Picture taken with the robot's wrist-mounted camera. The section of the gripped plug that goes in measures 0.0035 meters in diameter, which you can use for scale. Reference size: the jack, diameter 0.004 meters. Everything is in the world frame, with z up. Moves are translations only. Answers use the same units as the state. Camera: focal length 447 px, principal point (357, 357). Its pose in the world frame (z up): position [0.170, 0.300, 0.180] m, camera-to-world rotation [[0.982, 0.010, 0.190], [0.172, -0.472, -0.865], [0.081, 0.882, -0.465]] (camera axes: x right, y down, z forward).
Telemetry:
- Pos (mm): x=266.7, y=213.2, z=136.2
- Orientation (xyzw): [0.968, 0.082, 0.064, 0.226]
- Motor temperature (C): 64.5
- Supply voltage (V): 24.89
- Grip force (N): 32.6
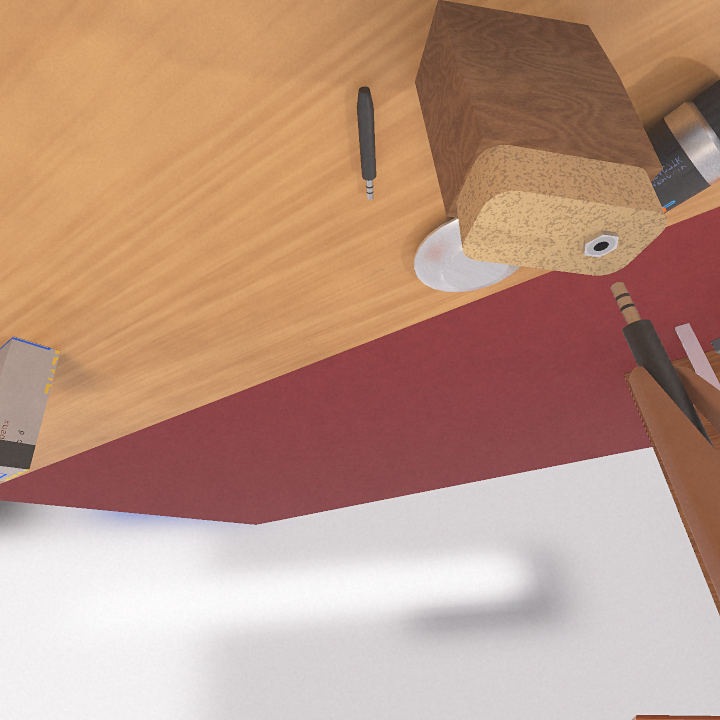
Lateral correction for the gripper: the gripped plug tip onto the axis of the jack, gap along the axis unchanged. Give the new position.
x=263.8, y=215.3, z=135.9
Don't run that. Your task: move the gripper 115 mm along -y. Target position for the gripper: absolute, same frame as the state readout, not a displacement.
x=266.7, y=98.2, z=136.2
